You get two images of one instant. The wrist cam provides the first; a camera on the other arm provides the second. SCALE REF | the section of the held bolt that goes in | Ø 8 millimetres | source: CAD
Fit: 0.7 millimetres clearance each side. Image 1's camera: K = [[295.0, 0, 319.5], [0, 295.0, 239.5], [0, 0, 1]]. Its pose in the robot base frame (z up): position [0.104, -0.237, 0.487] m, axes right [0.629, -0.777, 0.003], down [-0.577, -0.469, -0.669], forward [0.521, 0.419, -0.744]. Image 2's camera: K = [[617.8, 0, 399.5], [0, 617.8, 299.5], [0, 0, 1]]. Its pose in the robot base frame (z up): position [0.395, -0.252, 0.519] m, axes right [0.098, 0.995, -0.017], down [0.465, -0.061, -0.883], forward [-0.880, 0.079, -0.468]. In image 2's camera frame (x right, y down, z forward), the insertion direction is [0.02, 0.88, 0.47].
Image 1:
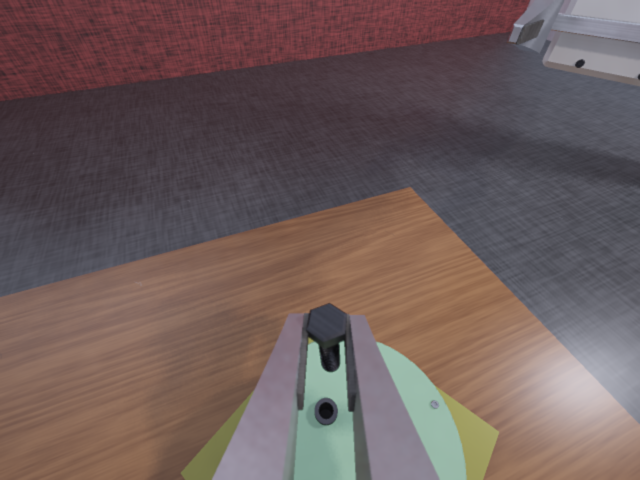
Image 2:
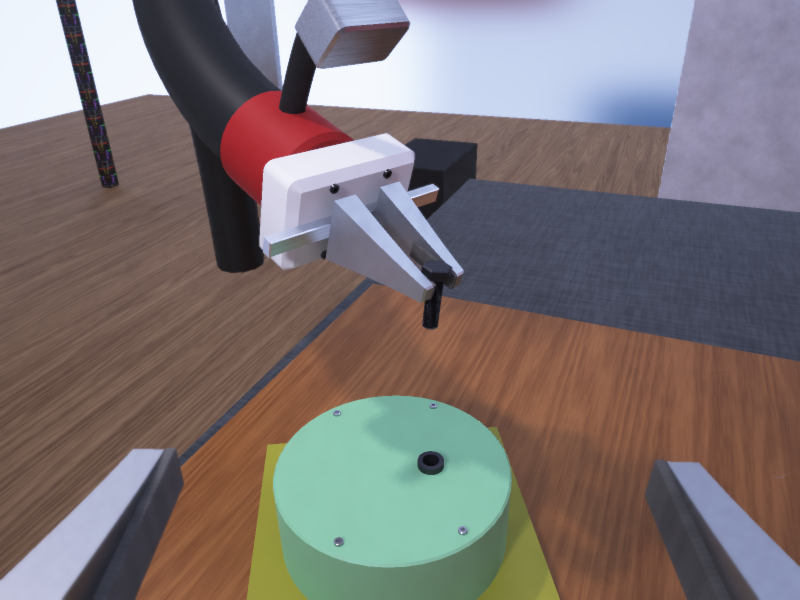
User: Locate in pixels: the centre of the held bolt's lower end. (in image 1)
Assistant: [330, 362]
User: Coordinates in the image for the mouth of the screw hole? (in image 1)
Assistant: [326, 410]
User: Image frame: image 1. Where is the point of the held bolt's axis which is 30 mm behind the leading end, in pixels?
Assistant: [326, 323]
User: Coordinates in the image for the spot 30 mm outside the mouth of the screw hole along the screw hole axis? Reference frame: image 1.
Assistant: [327, 397]
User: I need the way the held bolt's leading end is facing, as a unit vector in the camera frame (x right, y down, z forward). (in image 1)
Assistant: [0.07, 0.72, 0.69]
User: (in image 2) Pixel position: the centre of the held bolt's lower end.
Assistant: [429, 325]
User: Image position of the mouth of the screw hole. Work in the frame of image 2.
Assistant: [430, 460]
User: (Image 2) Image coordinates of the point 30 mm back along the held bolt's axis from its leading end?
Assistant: [436, 269]
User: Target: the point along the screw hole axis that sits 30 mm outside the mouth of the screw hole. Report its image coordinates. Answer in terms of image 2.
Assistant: [431, 416]
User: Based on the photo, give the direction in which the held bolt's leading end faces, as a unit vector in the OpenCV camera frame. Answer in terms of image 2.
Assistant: [-0.08, 0.88, 0.47]
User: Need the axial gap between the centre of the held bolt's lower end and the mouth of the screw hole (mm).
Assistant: 85 mm
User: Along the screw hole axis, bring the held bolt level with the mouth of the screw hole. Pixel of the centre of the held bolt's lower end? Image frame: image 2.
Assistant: [429, 459]
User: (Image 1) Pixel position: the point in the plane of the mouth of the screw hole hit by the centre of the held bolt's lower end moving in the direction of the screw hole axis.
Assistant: [326, 412]
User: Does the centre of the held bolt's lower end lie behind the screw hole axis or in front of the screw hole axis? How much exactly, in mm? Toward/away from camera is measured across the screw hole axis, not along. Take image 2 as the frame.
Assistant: Behind, 1 mm
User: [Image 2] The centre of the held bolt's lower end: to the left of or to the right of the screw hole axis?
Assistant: Left
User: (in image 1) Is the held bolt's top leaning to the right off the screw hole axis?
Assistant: No
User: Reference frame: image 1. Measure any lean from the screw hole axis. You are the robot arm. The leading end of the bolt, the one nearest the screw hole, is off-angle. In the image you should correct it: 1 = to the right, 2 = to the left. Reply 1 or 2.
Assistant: 2
